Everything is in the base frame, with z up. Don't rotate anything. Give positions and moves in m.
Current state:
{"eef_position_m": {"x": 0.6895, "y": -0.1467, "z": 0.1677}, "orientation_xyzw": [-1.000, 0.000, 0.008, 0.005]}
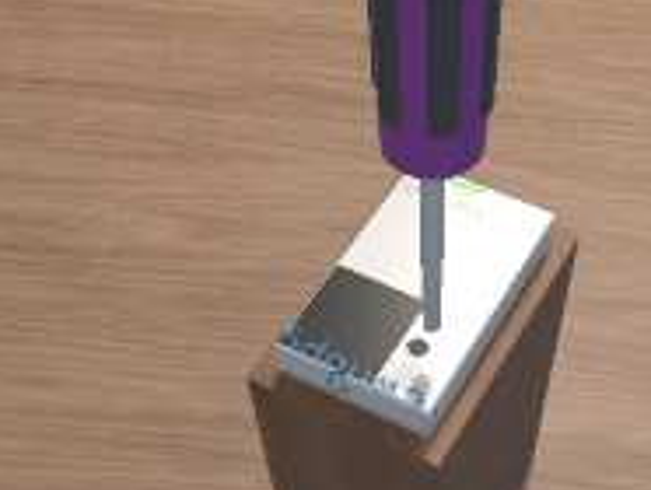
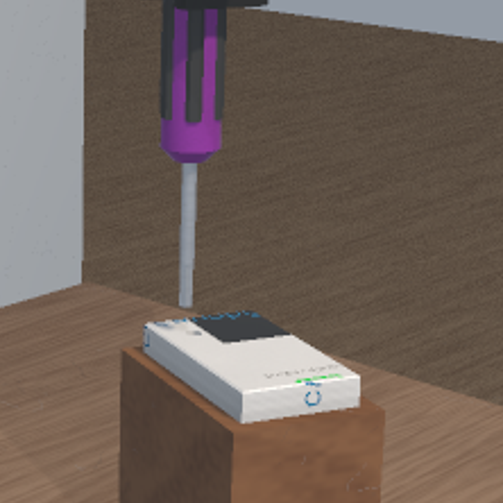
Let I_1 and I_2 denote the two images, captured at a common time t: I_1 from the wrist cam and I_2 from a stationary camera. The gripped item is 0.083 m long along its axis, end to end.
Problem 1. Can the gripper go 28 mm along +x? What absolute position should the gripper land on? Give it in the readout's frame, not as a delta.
{"x": 0.7175, "y": -0.1467, "z": 0.1677}
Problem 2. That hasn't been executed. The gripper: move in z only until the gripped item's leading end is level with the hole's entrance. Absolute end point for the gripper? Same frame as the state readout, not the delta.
{"x": 0.6895, "y": -0.1467, "z": 0.1608}
